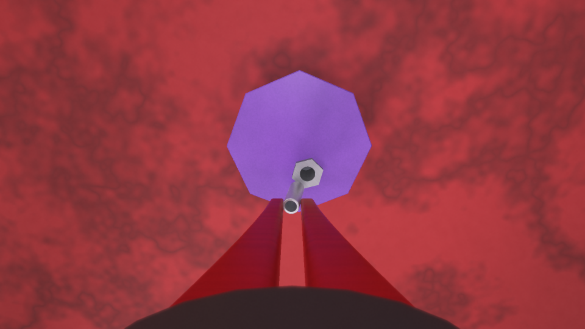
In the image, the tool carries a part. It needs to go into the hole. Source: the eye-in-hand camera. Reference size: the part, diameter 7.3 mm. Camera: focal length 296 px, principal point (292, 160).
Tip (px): (296, 188)
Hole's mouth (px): (307, 174)
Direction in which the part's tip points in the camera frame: [0.14, -0.27, 0.95]
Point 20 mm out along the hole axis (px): (309, 188)
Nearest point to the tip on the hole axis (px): (307, 175)
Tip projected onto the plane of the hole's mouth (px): (296, 186)
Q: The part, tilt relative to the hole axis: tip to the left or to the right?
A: Right
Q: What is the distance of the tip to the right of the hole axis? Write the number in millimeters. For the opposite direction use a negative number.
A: -6.0
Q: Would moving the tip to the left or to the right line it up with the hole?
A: Right
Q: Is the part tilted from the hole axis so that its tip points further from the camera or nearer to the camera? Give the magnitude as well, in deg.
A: Further, 1°
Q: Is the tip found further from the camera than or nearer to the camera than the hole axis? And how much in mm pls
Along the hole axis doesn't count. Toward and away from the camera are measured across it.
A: Further, 6.1 mm
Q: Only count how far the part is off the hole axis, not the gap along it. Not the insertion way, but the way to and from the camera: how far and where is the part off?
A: 6.1 mm too far from the camera
